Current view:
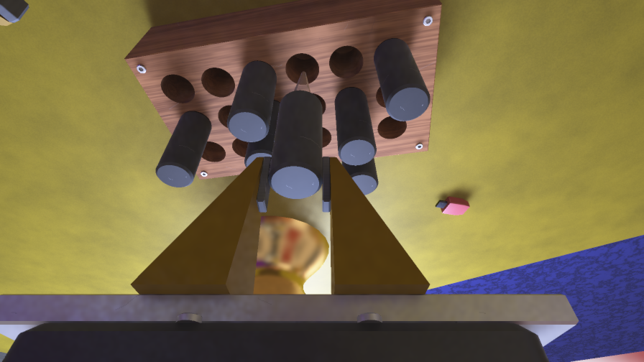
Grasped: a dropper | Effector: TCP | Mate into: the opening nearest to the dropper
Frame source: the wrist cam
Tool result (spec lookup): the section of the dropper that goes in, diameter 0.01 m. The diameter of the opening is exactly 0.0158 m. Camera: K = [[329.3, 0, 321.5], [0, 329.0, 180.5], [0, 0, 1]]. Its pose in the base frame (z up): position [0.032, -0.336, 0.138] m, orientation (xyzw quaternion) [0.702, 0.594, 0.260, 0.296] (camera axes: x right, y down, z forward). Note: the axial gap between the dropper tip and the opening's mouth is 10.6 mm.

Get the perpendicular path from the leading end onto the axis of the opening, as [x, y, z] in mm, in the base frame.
[3.5, -1.6, 0.0]
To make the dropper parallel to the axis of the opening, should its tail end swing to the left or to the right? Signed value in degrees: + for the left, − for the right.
-1
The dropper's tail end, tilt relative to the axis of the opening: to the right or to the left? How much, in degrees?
1° left
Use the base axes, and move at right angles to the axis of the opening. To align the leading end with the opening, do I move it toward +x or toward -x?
+x
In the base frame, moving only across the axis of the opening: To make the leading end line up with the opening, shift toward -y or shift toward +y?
-y
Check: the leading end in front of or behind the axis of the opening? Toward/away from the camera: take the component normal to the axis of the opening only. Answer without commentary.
In front
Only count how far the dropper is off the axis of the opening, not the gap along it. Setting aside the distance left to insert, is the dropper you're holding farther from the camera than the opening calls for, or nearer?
Nearer
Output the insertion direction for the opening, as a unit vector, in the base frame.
[0.00, 0.00, -1.00]
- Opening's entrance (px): [302, 69]
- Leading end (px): [303, 73]
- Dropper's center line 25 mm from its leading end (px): [301, 105]
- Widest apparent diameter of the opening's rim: 34 px
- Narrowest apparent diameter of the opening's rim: 31 px
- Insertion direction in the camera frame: [-0.01, -0.72, 0.69]
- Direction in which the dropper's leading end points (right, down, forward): [0.00, -0.72, 0.69]
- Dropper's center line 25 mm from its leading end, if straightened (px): [302, 105]
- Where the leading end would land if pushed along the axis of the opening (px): [304, 62]
